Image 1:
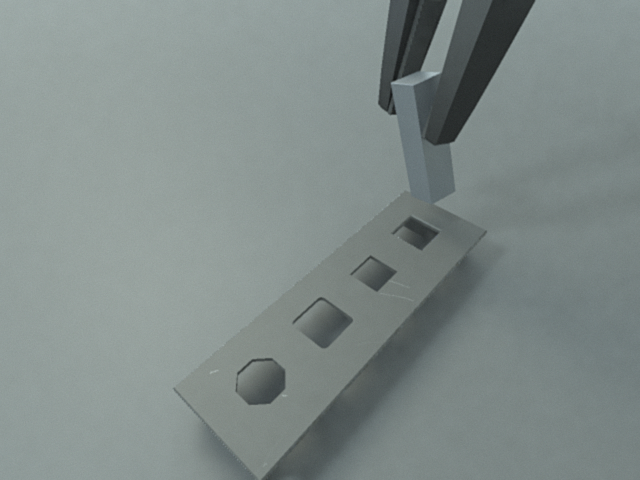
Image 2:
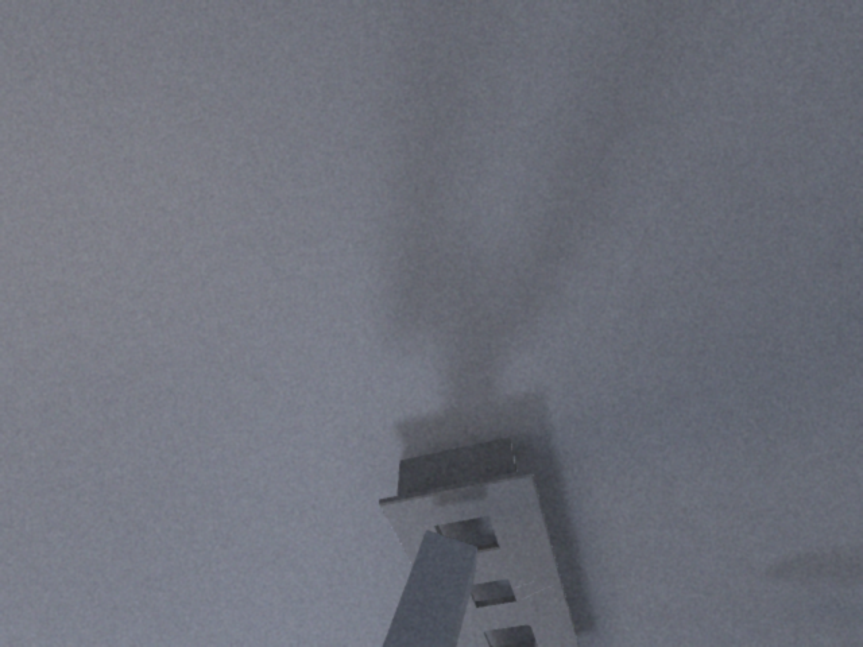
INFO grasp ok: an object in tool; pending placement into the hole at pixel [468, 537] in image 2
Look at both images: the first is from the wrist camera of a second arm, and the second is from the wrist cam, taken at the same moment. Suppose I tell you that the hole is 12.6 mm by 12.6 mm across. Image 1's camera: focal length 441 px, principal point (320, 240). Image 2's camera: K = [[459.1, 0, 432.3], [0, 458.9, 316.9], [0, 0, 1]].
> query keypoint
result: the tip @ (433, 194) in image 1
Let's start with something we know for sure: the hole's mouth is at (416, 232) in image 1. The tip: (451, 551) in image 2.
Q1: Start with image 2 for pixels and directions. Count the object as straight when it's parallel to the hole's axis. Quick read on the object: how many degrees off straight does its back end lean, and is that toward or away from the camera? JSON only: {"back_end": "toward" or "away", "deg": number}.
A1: {"back_end": "away", "deg": 3}
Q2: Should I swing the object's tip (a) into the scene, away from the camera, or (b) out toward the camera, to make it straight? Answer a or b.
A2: a
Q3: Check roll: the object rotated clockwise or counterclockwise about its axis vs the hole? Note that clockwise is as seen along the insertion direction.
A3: clockwise
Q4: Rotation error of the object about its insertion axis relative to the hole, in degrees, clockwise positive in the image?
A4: +17
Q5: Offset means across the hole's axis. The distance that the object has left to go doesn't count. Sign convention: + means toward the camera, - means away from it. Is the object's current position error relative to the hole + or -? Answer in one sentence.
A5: The error is +.
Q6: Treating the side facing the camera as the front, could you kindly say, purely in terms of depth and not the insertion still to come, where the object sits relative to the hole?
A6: In front of it
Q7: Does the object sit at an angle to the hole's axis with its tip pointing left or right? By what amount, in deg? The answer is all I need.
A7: right, 19 degrees
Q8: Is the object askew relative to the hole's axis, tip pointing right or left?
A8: right
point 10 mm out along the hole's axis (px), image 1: (420, 211)
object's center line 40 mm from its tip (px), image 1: (416, 82)
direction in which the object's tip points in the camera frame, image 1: [0.26, 0.82, 0.50]
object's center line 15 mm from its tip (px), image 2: (427, 626)
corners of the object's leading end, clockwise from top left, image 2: (426, 529), (477, 545), (475, 573), (427, 556)
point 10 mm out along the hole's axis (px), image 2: (471, 578)
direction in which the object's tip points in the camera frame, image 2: [0.33, -0.54, 0.77]
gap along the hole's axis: 9.9 mm
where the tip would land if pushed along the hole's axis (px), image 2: (450, 510)
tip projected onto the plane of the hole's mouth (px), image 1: (429, 214)
